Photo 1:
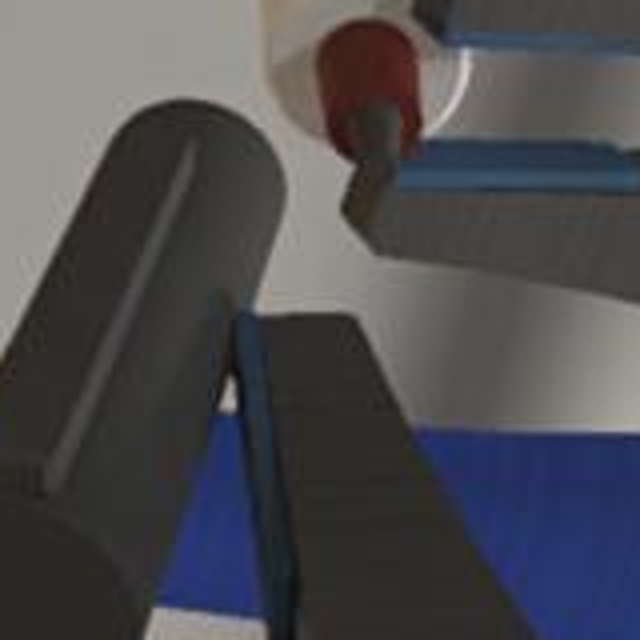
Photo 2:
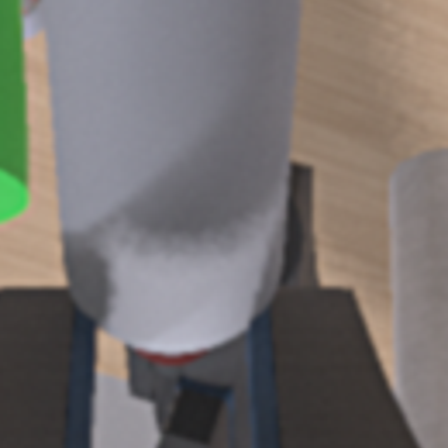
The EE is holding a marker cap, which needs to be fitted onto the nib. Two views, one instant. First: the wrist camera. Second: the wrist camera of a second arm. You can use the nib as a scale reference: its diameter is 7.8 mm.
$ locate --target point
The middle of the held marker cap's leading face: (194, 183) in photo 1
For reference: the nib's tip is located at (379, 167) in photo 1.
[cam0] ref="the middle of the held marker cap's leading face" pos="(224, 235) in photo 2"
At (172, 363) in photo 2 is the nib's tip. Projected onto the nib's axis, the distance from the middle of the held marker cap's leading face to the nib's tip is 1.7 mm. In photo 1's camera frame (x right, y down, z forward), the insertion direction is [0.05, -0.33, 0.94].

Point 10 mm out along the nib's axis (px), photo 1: (389, 240)
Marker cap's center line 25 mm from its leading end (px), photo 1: (118, 365)
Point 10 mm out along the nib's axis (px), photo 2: (172, 420)
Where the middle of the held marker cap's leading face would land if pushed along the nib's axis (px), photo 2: (224, 224)
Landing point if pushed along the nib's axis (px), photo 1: (194, 171)
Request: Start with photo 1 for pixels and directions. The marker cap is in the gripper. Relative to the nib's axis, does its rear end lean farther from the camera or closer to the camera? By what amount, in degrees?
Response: 3° closer
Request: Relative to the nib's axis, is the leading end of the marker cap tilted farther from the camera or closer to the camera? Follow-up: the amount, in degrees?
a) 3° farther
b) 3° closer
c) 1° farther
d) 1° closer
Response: a
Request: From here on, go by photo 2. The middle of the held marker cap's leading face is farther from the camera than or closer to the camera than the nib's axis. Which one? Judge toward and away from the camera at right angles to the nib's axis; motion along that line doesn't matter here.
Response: Farther
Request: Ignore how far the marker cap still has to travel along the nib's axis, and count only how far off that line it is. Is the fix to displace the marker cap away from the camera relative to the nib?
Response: No
